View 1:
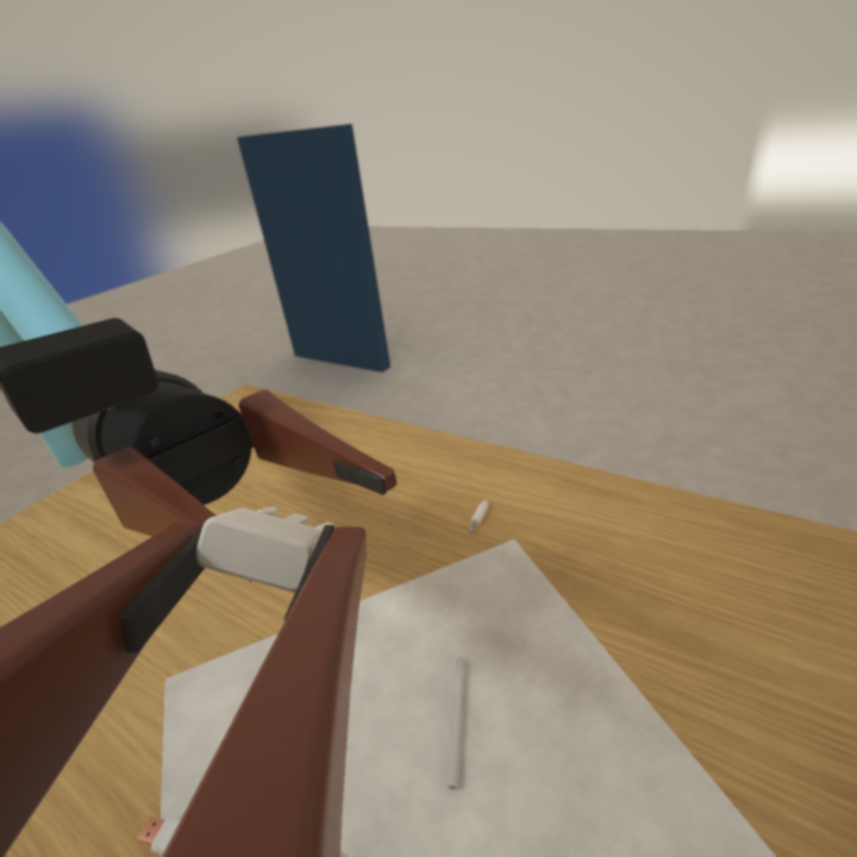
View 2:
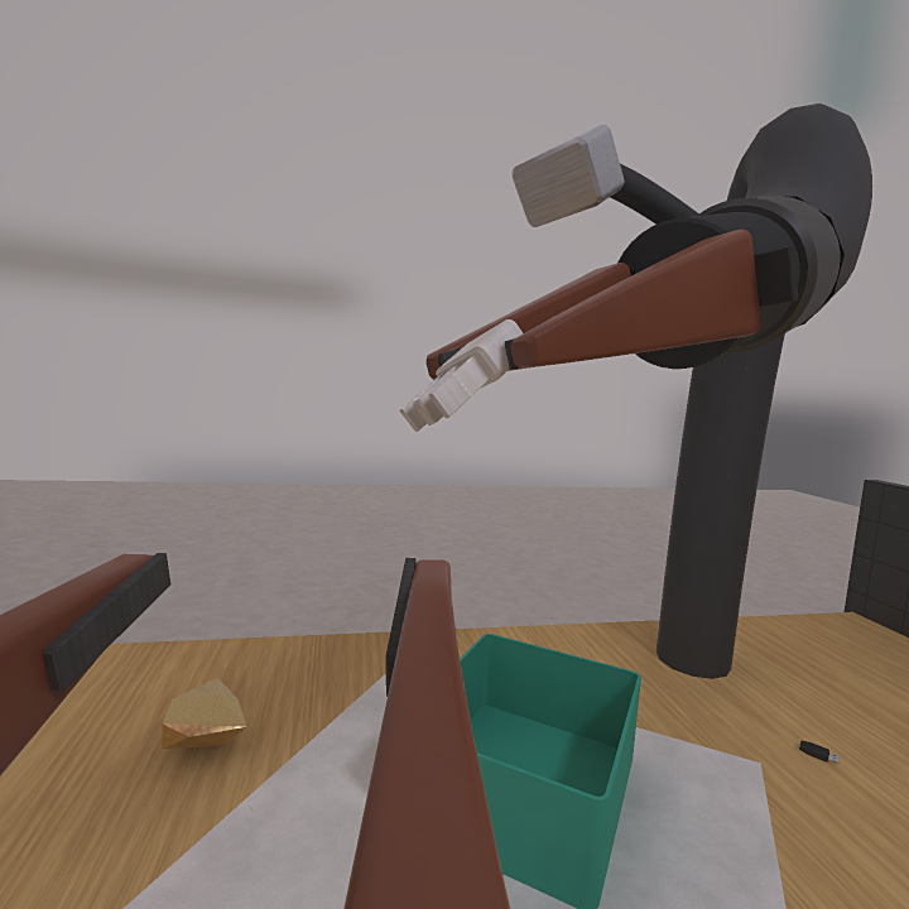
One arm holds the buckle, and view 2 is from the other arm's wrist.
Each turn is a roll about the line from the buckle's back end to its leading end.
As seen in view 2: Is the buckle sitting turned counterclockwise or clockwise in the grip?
counterclockwise

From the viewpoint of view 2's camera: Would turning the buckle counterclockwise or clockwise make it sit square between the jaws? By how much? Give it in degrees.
14° clockwise

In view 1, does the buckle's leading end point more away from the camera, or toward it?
away
